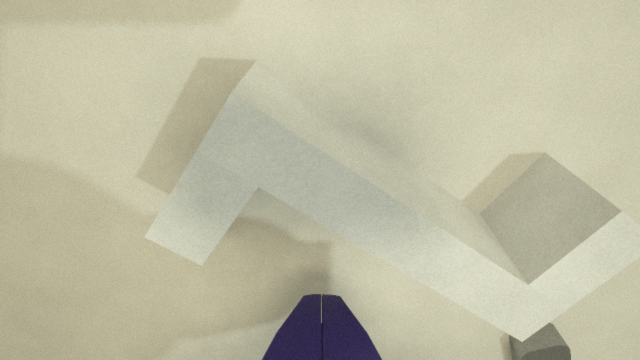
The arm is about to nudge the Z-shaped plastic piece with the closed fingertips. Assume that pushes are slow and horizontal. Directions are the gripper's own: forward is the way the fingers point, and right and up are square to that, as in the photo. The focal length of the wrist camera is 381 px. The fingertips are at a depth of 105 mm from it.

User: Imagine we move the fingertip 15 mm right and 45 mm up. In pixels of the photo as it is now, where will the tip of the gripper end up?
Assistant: [392, 154]

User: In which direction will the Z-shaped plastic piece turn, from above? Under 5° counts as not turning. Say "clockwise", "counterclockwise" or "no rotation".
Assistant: clockwise
